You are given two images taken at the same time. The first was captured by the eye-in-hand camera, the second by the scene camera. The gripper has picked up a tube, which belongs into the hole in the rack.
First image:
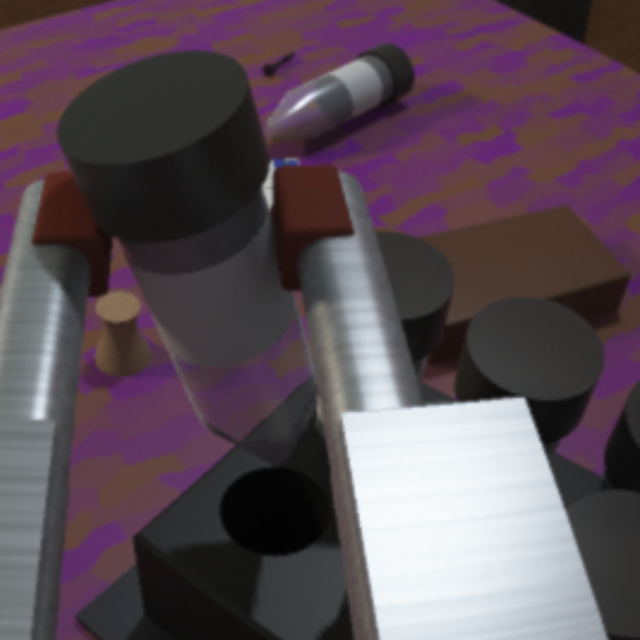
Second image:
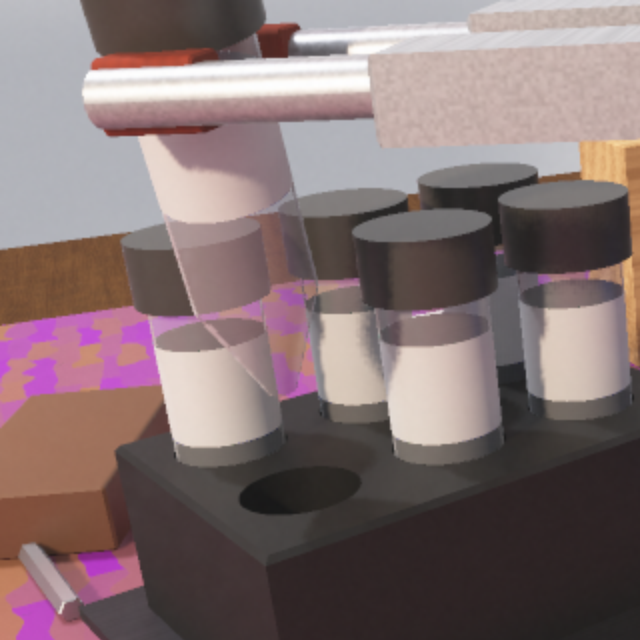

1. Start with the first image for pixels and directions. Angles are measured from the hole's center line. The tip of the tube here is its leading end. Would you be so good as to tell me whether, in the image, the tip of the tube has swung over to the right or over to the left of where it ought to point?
It has swung 14° over to the right.

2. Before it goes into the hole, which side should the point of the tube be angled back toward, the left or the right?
It should be angled back toward the left.

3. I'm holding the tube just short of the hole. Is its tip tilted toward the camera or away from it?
Away from the camera.
